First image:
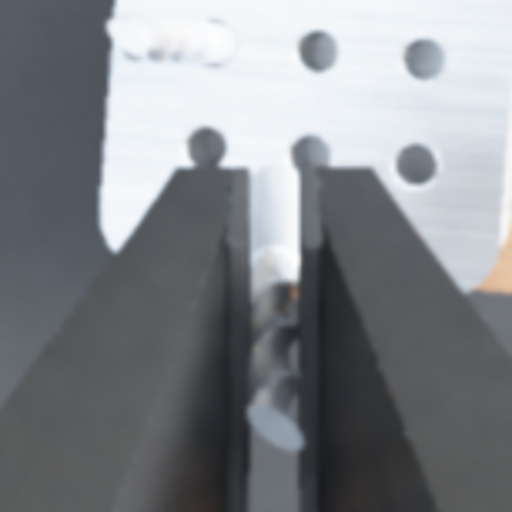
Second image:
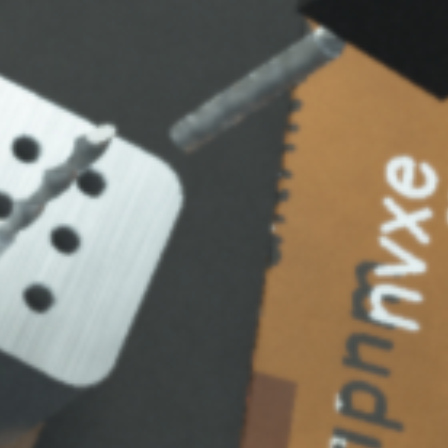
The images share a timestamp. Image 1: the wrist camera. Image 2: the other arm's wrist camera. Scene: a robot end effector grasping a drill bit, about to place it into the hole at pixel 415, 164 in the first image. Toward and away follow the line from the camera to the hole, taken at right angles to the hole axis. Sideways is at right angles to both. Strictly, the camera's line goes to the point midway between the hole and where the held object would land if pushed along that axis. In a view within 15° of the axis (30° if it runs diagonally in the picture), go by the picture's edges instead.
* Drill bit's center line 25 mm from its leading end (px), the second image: [307, 56]
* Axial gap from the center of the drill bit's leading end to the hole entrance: 38.0 mm
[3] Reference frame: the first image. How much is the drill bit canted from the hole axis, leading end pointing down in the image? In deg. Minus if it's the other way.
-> -11
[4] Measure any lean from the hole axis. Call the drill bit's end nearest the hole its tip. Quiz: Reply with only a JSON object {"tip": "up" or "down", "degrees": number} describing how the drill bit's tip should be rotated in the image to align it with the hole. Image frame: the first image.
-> {"tip": "down", "degrees": 11}
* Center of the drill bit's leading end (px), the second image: [182, 138]
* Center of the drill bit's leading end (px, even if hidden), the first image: [274, 184]
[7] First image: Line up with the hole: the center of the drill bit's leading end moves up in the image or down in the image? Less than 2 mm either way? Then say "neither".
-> neither
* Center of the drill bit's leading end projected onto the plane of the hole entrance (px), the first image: [318, 167]
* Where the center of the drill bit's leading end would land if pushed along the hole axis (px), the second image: [74, 237]
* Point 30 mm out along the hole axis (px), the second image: [174, 102]
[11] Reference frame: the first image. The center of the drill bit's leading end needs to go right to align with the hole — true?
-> Yes
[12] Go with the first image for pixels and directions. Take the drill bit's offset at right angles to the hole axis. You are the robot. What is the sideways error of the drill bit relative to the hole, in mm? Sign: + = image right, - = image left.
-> -10.8 mm
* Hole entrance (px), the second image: [91, 182]
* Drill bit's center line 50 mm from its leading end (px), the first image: [275, 354]
